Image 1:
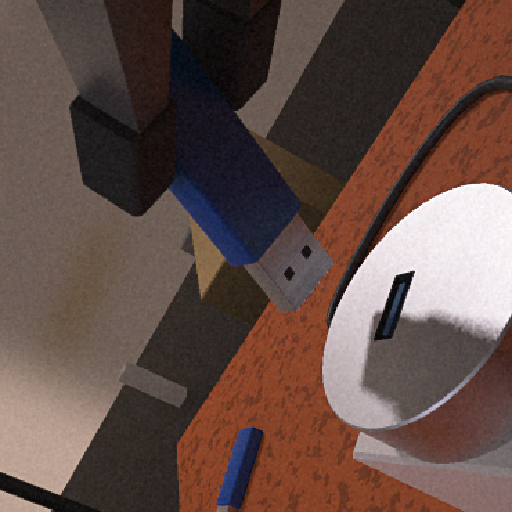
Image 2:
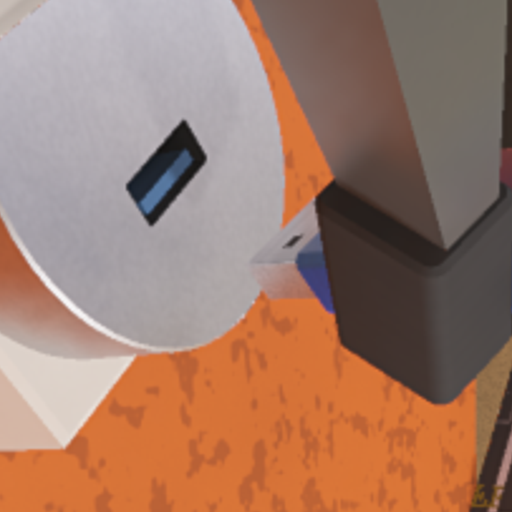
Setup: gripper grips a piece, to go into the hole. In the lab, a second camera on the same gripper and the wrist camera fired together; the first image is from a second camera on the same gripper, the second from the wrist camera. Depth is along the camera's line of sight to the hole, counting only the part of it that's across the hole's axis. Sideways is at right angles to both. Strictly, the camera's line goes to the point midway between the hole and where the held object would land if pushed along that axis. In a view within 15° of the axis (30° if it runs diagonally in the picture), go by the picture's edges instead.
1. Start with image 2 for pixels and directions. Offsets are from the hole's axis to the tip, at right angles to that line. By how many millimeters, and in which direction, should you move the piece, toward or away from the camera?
5 mm toward the camera
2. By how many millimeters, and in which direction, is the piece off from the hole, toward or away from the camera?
5 mm away from the camera
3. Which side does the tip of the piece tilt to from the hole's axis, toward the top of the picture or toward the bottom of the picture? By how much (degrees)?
1 degree up
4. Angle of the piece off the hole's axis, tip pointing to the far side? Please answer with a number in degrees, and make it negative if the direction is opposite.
20
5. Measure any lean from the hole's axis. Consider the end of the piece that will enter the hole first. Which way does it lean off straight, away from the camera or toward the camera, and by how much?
Away from the camera, 20°
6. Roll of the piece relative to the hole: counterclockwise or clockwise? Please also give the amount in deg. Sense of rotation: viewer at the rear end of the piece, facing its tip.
0 degrees
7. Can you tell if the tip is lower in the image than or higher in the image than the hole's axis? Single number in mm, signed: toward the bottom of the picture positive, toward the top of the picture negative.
9
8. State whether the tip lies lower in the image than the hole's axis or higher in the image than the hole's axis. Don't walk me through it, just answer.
Lower
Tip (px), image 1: [307, 288]
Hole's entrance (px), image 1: [393, 306]
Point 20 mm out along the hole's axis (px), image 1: [296, 250]
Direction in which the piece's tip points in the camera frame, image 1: [0.64, 0.67, 0.37]
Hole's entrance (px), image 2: [167, 172]
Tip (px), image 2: [294, 246]
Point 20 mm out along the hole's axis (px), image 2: [319, 143]
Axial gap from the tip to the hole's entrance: 11 mm
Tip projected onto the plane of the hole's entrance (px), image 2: [219, 256]
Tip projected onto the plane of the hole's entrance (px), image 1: [354, 314]
